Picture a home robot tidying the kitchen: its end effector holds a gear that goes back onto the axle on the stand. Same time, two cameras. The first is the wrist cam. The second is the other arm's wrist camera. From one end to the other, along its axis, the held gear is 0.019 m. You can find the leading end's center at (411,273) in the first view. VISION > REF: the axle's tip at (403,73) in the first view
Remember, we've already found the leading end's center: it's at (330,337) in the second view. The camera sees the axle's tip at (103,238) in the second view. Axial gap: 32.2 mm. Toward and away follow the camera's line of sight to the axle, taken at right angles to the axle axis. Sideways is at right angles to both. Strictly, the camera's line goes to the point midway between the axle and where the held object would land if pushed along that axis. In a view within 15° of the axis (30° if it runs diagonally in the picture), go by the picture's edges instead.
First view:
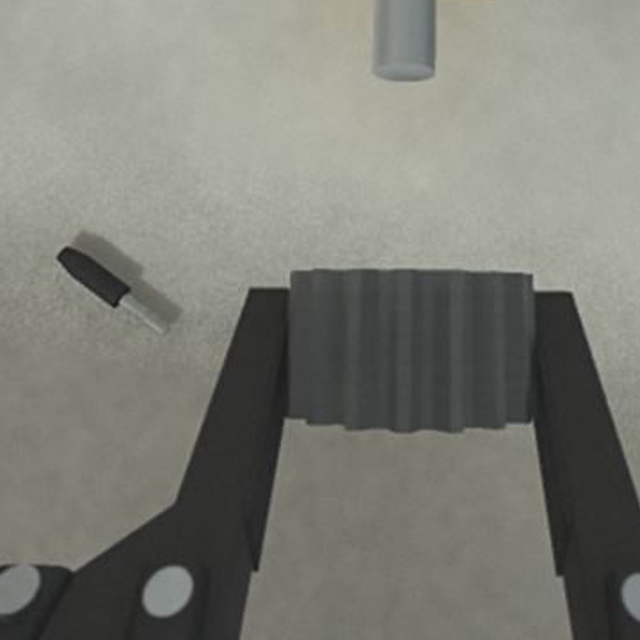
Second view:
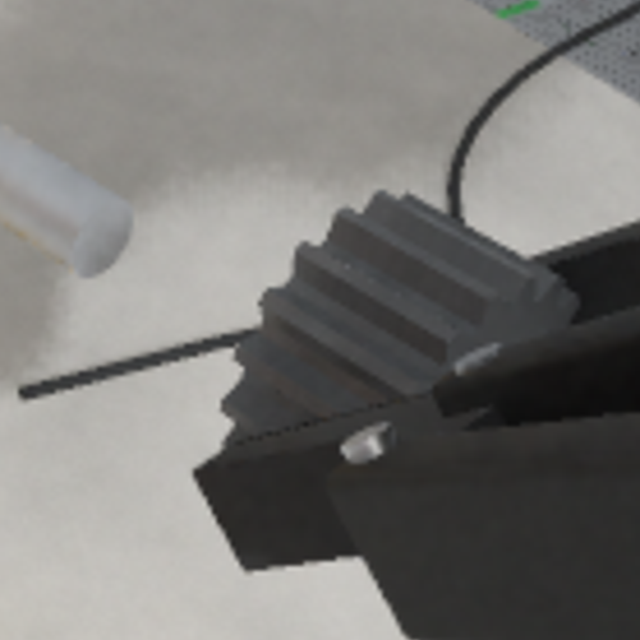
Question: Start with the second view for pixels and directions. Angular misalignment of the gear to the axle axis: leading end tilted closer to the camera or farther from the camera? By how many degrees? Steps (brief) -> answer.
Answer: If it were straight, the gear would be seen about 64° from end-on
It's seen about 64° from end-on
Its back end leans 64 - 64 = 0°
Answer: 0°
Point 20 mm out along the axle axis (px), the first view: (401,194)
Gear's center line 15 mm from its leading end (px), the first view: (410,380)
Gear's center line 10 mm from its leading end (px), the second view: (405,384)
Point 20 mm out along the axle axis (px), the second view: (231,321)
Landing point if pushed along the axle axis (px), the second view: (115,202)
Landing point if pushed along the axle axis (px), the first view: (415,65)
